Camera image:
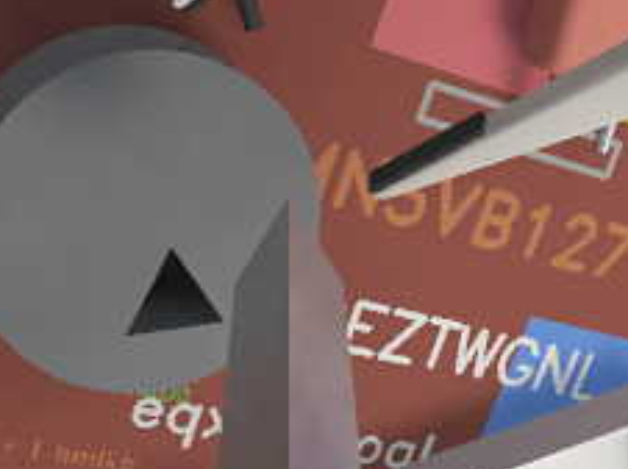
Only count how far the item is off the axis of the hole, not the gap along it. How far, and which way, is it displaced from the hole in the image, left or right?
13.6 mm right
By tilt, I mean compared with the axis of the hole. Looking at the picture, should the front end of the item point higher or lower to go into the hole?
lower
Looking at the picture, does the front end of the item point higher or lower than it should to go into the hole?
higher
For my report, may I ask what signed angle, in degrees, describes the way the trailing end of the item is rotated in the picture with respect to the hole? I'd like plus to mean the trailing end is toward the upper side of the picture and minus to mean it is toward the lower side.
-4°
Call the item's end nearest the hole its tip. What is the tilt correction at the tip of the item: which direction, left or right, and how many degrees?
Left, 18°
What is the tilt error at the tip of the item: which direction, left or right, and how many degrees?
Right, 18°
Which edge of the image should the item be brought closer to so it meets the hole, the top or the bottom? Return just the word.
bottom
